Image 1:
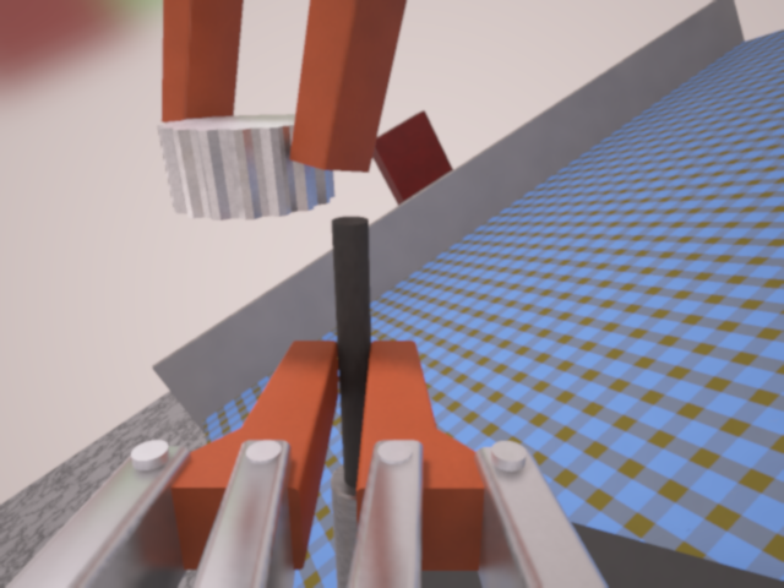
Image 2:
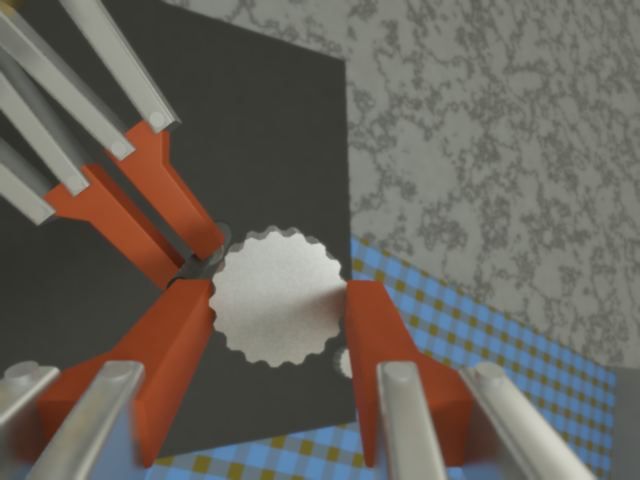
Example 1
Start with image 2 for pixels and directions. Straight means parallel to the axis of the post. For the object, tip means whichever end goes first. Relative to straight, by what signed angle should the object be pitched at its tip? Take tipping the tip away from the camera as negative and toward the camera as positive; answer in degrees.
+2°

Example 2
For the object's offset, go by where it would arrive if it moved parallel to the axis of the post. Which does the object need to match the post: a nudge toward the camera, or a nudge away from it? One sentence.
It needs a nudge away from the camera.

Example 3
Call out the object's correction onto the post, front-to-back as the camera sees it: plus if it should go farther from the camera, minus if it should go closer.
+8.3 mm

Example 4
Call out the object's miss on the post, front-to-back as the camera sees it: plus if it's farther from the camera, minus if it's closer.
-8.3 mm

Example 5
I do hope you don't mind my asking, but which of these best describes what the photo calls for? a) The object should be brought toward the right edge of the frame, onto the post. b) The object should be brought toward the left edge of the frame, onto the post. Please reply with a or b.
b

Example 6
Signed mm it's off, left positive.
-26.7 mm
